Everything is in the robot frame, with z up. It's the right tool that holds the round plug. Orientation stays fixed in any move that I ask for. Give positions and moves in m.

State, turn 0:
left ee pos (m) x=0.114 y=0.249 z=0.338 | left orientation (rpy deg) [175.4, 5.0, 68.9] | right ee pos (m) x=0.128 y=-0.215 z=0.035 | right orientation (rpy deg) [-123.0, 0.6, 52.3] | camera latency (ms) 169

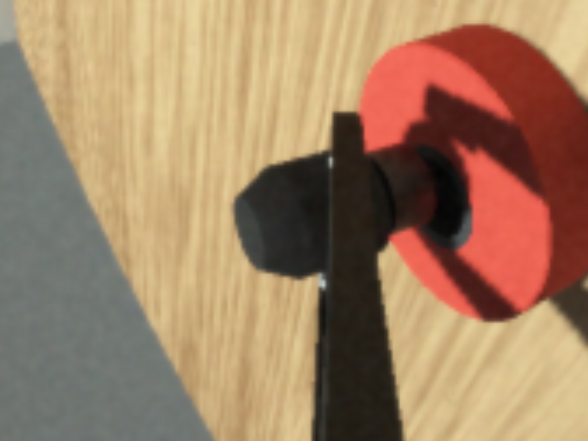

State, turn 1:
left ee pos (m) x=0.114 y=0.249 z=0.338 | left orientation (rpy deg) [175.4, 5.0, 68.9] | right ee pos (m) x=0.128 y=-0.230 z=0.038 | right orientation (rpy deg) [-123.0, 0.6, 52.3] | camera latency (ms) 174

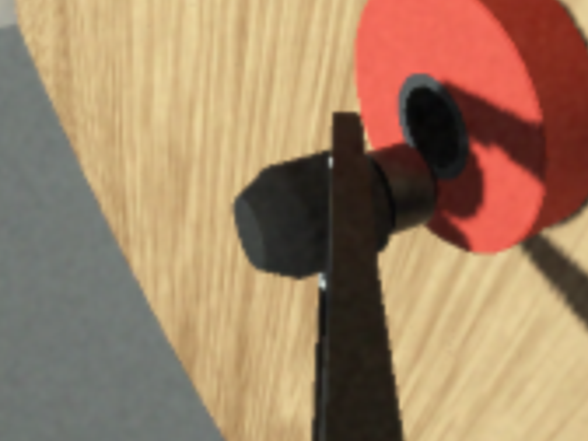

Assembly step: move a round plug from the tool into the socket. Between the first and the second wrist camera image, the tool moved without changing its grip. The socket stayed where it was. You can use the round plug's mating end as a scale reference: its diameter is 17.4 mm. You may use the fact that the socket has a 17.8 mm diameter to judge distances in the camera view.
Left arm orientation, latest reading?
[175.4, 5.0, 68.9]
